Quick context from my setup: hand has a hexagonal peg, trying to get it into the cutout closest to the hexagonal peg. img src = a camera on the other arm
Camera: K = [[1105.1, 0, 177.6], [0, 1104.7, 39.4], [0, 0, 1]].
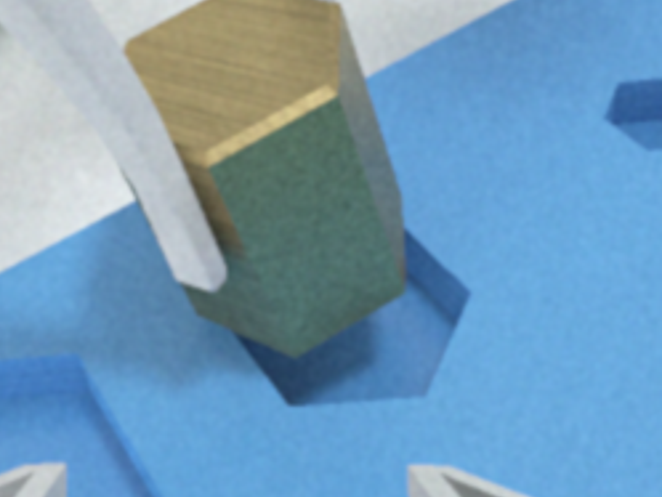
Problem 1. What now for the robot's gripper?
Swing the hexagonal peg's tail end 10.8° to the right and 3.1° nearer to the camera, pivoting on its lower end. Turn it 23.2° clockwise, as seen from its tail end. Move the hexagonal peg 5.5 mm to the right and 5.1 mm nearer to the camera. Then slide it straight in.
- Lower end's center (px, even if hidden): (303, 260)
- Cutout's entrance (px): (343, 304)
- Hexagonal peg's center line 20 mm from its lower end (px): (266, 172)
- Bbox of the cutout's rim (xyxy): [226, 215, 466, 406]
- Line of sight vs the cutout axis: 35.4°
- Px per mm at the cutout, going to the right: 6.6
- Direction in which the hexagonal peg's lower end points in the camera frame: [0.33, 0.75, 0.57]
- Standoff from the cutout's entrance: 4.6 mm
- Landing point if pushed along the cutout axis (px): (305, 279)
